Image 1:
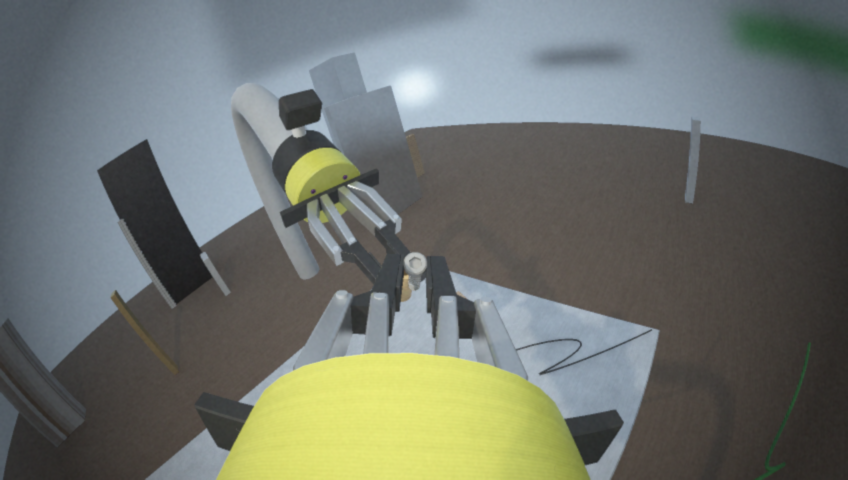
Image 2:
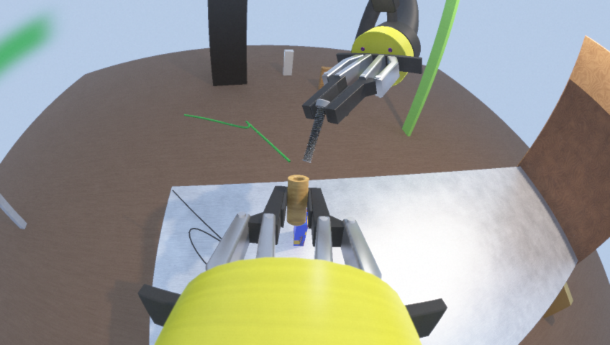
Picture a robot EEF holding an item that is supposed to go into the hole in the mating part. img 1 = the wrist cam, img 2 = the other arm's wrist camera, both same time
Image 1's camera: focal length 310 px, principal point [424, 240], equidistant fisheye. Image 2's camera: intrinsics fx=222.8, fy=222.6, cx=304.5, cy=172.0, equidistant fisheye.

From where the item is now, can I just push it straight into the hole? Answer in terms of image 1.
No. Swing the item's tail end 2° to the right and 17° away from the viewer, pivoting on its tip. Shift the item 8 mm to the left and 17 mm away from the viewer. Then slide it straight in.
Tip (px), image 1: [414, 285]
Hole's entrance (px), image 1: [404, 270]
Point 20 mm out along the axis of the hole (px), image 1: [405, 254]
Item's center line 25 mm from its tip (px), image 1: [414, 275]
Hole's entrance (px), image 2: [298, 178]
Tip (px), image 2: [306, 161]
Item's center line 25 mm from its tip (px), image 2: [315, 131]
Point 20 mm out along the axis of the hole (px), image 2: [299, 151]
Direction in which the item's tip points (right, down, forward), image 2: [-0.29, 0.95, 0.10]
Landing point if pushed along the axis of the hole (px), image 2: [305, 171]
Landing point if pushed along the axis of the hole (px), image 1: [413, 291]
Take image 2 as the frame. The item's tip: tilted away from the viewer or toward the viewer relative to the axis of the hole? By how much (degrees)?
11° toward
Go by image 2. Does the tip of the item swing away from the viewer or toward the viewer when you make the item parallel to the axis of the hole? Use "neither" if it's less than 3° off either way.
Away
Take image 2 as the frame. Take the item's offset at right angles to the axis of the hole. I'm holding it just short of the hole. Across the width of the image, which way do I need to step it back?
To the left.
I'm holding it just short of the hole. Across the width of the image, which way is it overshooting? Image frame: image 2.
To the right.
